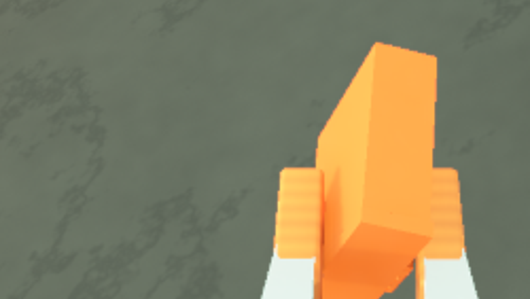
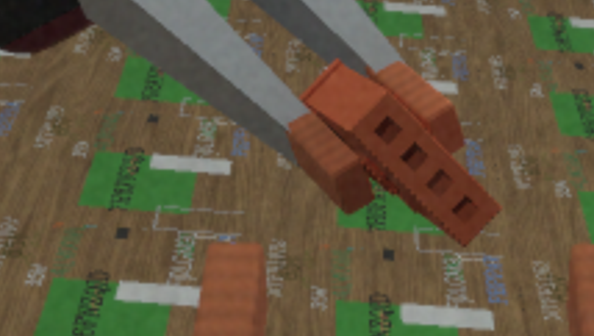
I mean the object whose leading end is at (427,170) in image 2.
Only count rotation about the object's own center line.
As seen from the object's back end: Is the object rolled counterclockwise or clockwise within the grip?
clockwise
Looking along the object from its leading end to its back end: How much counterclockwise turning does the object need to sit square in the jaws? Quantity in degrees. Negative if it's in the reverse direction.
-18
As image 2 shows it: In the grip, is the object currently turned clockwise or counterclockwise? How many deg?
18° counterclockwise
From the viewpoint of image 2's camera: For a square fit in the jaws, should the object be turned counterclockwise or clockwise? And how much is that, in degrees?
18° clockwise
